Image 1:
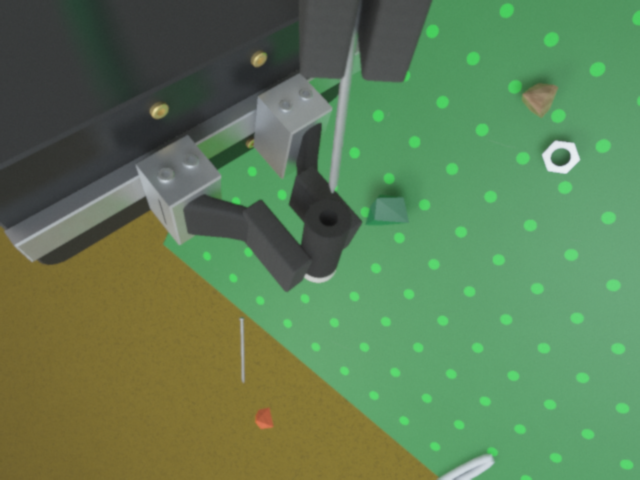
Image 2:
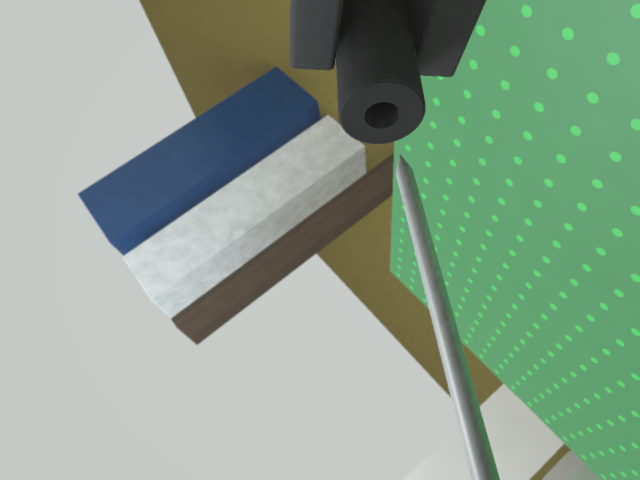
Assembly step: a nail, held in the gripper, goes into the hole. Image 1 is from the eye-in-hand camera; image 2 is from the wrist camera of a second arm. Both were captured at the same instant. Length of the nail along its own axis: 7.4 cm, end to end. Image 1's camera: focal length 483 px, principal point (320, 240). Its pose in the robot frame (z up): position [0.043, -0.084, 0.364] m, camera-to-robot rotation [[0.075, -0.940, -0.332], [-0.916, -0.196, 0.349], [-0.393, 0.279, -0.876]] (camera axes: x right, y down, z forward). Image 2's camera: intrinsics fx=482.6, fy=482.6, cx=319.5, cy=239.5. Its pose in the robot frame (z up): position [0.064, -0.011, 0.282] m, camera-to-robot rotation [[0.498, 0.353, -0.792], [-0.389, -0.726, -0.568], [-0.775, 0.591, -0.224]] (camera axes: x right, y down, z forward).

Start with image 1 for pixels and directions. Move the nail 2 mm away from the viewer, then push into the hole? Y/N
No. That move goes the wrong way. Tilt the nail's tail end 4° to the right and 7° toward the viewer, pivoting on its tip. Move the nail 2 mm toward the viewer. Then push it straight in.
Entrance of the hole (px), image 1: (328, 218)
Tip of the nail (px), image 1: (332, 192)
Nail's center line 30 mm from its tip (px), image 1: (344, 95)
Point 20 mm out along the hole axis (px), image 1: (339, 174)
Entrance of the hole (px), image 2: (382, 115)
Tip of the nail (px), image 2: (400, 155)
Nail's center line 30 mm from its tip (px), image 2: (456, 370)
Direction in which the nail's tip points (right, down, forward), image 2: [-0.07, -0.77, 0.63]
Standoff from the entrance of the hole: 9 mm
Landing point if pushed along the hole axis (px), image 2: (393, 106)
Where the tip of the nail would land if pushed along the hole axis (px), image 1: (328, 211)

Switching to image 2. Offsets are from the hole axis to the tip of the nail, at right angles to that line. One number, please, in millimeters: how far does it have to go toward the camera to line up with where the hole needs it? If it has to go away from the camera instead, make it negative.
-1 mm

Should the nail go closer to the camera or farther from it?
Farther
